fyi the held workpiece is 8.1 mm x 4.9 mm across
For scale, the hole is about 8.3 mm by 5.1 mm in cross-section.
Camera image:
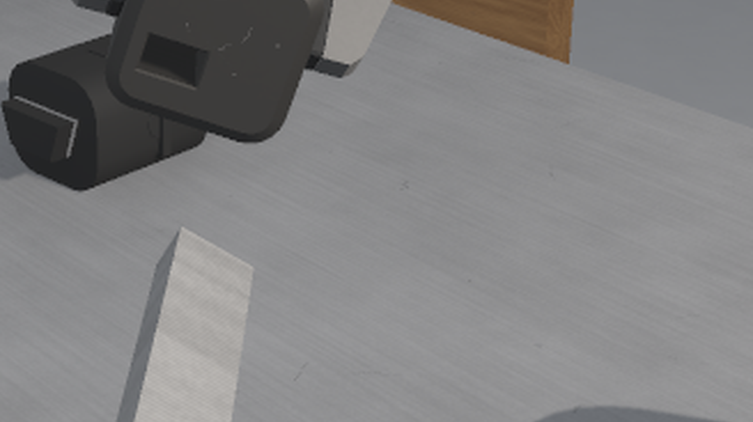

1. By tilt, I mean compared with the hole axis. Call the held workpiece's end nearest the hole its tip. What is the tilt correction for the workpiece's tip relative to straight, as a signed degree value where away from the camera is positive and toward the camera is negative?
+5°
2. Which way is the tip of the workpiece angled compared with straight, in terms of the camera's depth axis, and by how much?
Toward the camera, 5°
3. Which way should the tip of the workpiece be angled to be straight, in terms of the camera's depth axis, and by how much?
Away from the camera, 5°
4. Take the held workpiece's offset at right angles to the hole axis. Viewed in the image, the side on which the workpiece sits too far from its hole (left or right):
Right
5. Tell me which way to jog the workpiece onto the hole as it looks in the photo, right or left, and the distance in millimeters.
Left, 4 millimeters
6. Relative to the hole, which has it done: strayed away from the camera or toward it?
away
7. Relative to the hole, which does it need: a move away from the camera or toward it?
toward
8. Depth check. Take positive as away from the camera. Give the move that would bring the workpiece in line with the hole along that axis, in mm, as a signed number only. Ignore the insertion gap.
-1
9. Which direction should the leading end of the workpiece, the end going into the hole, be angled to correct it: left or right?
left
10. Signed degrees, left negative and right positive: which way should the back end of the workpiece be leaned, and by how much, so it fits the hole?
+5°
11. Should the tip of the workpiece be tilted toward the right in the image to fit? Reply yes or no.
no
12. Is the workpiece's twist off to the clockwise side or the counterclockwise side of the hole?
clockwise
